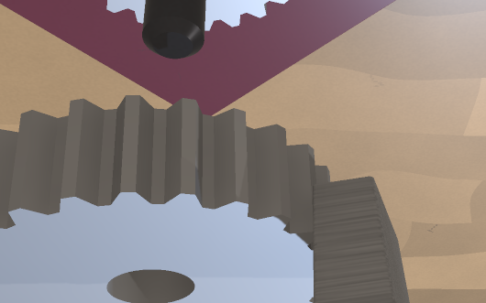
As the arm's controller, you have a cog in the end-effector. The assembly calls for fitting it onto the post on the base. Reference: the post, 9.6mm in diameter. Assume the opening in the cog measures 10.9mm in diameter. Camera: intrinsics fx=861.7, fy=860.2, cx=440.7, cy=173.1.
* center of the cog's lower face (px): (154, 201)
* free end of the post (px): (172, 45)
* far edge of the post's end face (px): (171, 58)
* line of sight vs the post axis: 47 degrees
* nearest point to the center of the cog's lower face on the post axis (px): (161, 208)
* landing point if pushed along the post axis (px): (167, 37)
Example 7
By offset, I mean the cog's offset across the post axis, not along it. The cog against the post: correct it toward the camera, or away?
away
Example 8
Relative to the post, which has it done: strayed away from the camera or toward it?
toward
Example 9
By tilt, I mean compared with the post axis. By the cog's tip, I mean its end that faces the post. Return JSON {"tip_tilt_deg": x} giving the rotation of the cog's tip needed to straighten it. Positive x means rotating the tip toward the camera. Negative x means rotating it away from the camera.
{"tip_tilt_deg": -4}
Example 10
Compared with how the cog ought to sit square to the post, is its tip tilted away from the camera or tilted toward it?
Toward it
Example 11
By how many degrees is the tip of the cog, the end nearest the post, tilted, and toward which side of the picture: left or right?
2° to the left
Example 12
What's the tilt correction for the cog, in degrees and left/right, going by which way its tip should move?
2° right
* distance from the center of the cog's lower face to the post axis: 2 mm
